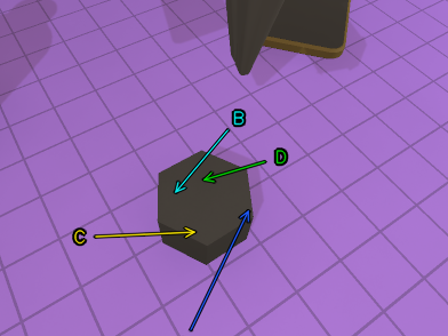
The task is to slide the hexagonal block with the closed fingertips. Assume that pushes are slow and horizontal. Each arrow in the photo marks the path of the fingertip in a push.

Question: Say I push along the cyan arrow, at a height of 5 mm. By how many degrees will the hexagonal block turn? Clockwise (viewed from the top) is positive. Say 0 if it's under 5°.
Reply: -40
